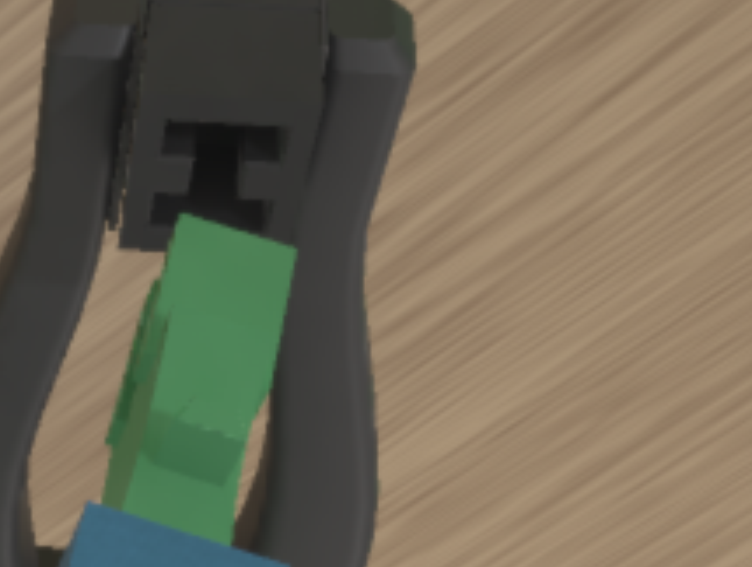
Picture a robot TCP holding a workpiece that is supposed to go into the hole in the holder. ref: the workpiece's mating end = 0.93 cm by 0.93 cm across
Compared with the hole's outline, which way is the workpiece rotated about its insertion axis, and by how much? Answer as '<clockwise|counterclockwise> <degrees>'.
clockwise 10.8

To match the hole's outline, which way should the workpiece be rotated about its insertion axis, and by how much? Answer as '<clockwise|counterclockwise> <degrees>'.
counterclockwise 10.8

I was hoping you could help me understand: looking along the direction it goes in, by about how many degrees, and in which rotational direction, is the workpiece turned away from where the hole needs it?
10.8° clockwise

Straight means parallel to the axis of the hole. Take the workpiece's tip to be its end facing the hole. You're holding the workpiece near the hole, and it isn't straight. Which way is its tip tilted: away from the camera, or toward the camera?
toward

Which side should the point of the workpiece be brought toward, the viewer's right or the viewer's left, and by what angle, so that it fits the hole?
The viewer's left, 6.8°

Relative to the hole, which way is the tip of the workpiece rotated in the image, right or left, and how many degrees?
Right, 6.8 degrees

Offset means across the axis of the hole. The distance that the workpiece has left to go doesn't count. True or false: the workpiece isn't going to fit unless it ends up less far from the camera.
True

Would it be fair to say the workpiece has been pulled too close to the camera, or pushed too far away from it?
pushed
